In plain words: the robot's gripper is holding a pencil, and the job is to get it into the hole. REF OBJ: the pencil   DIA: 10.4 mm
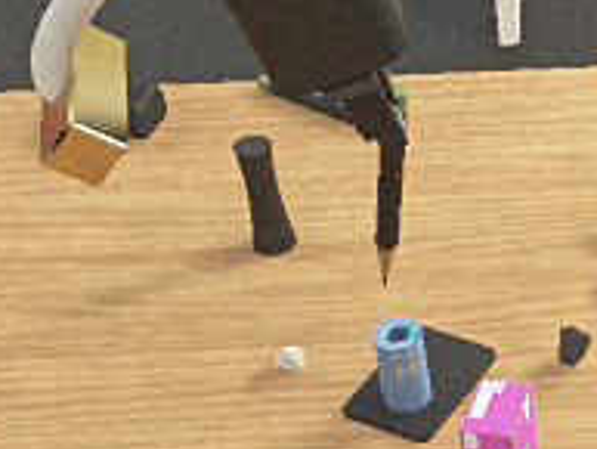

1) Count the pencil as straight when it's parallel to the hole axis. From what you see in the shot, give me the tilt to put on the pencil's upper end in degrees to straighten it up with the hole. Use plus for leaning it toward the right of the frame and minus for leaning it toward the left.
-10°

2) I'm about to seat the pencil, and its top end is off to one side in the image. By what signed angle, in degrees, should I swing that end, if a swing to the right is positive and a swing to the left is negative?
-10°

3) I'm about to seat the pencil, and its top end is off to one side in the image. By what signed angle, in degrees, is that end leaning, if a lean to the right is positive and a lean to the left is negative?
10°
